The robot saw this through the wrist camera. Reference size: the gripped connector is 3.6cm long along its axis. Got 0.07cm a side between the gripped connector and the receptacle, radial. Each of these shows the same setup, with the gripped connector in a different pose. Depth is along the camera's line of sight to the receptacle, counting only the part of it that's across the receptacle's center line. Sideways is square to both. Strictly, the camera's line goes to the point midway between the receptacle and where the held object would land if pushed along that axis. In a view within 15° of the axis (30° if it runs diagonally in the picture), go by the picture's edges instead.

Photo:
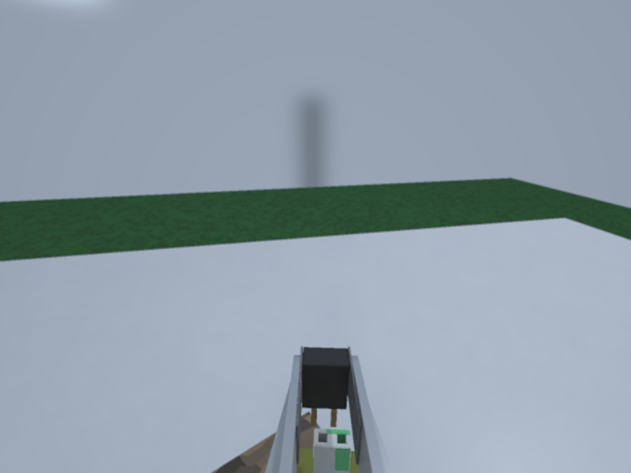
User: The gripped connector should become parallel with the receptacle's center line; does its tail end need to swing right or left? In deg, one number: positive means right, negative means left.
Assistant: -1

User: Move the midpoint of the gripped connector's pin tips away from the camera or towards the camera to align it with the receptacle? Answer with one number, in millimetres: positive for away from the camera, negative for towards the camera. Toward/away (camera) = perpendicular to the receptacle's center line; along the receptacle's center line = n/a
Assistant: 0.4

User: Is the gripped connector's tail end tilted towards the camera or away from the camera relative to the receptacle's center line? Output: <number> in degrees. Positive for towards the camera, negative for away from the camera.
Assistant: -2

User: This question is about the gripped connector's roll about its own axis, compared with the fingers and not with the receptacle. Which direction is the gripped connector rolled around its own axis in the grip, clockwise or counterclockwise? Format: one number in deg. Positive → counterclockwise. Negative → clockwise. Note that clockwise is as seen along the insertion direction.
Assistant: -2
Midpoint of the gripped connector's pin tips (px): (323, 424)

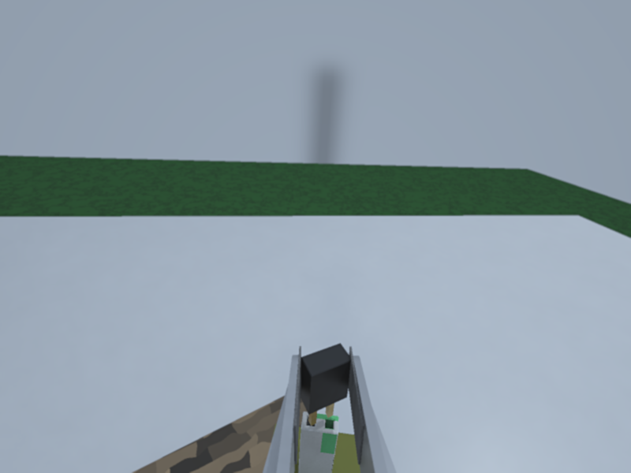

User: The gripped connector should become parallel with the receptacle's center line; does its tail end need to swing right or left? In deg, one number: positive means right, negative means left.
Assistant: 0

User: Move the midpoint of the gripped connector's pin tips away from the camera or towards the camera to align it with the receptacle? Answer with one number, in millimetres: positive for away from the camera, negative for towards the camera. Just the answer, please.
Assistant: 0.6

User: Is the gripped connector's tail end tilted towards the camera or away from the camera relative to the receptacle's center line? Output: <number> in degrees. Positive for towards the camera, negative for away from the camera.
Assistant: -1

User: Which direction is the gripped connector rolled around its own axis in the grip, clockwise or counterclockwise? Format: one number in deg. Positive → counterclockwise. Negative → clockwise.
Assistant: 26
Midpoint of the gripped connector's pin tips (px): (320, 418)

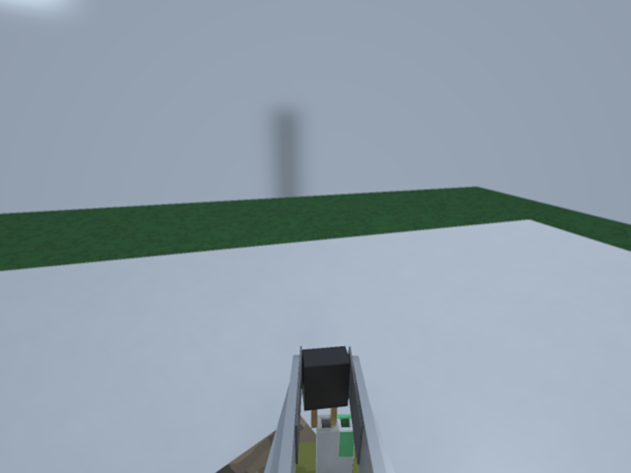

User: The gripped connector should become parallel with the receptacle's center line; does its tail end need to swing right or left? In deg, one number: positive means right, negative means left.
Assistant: 0

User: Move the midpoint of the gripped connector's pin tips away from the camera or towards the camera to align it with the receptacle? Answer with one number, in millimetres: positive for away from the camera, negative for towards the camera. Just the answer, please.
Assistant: 1.3

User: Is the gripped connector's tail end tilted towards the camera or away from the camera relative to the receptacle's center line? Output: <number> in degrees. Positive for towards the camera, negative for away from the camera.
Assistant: 0

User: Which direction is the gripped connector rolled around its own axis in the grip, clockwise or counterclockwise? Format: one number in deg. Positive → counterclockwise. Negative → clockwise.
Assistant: 7
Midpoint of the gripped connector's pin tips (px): (323, 424)

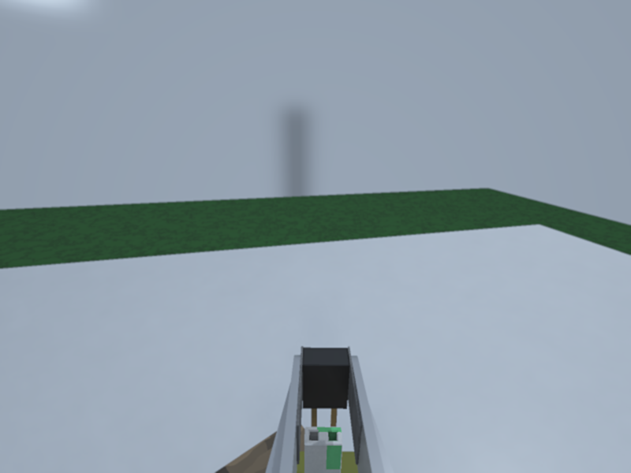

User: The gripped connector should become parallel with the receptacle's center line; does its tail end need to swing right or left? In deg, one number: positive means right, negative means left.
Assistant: 0

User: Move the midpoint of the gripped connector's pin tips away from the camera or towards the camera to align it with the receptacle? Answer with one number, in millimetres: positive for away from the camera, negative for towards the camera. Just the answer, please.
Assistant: 0.0

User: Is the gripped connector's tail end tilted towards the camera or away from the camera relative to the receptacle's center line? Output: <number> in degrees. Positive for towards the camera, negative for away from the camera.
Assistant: 0

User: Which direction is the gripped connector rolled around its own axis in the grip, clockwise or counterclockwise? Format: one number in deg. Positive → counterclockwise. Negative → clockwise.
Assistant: 0
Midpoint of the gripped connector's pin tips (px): (323, 424)

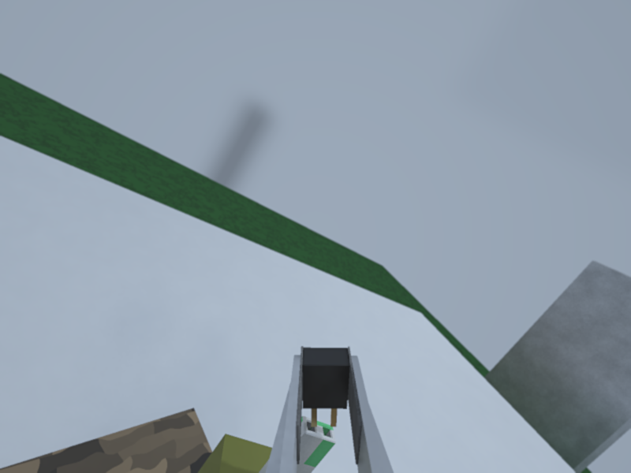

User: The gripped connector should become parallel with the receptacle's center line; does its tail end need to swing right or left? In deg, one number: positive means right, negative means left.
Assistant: 23

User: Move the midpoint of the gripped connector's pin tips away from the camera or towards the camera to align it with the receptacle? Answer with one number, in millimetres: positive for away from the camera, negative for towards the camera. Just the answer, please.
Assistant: 0.1

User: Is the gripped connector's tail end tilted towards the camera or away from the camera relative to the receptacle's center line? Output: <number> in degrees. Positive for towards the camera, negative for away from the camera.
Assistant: 24

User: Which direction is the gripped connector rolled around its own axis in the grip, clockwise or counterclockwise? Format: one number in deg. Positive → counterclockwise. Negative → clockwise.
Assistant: 0
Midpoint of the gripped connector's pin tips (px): (323, 424)

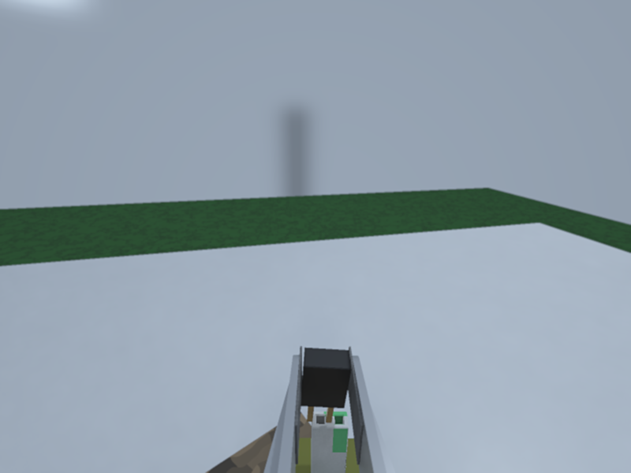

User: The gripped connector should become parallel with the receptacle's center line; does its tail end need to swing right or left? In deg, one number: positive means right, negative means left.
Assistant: -4

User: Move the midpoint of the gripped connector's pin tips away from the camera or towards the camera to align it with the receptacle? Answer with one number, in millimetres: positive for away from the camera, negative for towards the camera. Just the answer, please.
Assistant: 2.9

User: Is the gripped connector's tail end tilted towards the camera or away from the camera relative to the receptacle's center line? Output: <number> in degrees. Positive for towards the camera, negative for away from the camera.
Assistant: 4

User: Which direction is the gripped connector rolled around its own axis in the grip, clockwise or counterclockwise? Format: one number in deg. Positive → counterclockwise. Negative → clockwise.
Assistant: 0
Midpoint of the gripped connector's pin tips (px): (319, 419)

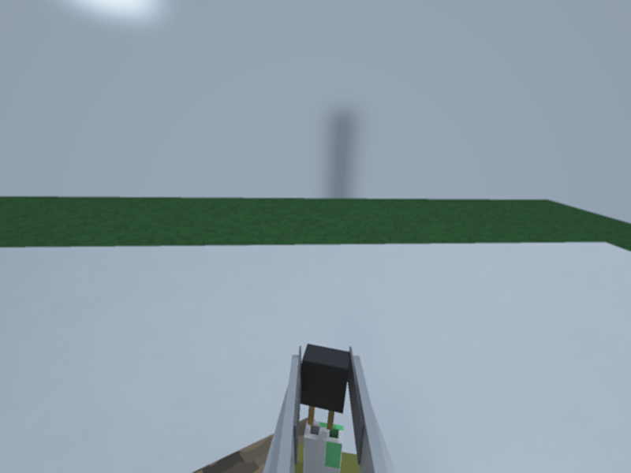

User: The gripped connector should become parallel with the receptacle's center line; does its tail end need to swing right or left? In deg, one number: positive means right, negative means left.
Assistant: -2

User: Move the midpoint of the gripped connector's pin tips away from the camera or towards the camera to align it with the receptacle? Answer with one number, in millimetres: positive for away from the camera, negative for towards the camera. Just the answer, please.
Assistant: -0.2

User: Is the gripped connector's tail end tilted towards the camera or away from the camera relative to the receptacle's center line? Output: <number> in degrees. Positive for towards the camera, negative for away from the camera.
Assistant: -1

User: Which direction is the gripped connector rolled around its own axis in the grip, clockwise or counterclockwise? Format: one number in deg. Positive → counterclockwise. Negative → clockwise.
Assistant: -12
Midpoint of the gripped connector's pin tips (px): (320, 424)

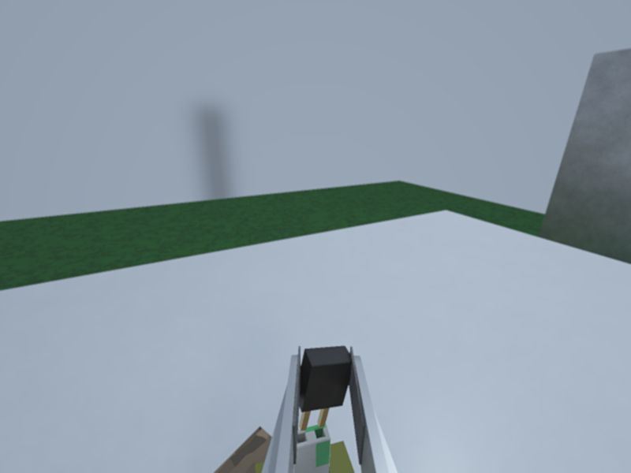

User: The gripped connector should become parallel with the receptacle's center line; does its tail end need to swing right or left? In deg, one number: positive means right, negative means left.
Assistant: -10

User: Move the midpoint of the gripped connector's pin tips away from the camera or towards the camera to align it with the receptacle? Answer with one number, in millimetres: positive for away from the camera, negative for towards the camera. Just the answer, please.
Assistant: 1.8

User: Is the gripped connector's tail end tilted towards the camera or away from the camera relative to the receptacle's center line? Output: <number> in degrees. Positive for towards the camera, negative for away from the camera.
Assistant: -3

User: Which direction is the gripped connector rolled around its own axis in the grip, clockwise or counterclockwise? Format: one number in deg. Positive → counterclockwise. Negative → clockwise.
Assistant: 19
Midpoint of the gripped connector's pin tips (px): (311, 426)
